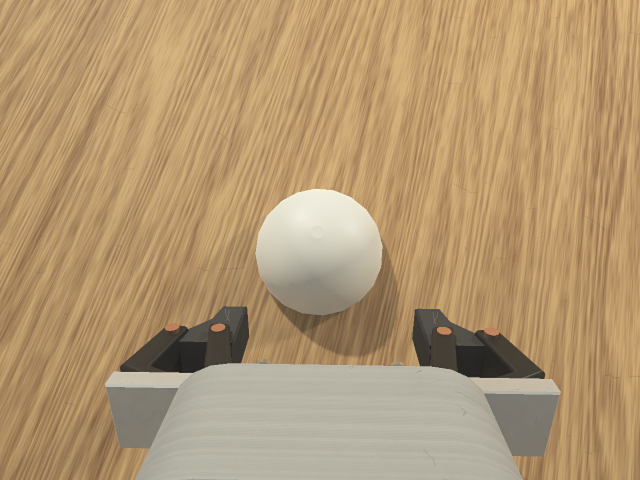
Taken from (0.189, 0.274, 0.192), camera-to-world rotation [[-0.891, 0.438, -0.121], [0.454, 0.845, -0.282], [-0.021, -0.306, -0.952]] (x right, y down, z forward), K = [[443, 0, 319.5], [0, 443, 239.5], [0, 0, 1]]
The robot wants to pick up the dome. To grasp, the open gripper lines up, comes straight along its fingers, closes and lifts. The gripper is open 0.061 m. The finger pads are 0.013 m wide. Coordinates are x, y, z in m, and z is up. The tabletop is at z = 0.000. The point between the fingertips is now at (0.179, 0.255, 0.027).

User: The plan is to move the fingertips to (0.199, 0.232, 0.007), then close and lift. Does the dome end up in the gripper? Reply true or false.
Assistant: false

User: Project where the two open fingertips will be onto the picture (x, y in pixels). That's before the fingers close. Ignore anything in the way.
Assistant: (190, 300) and (334, 302)

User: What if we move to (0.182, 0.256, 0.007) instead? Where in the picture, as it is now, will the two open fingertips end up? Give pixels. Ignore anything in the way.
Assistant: (250, 332) and (398, 334)

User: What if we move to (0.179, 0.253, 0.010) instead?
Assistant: (252, 321) and (402, 323)

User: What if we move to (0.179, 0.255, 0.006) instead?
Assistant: (257, 328) and (404, 330)

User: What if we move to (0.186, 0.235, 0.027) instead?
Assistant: (211, 283) and (371, 285)

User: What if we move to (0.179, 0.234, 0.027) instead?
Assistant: (225, 272) and (385, 274)

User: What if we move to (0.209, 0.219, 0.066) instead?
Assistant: (86, 244) and (287, 246)
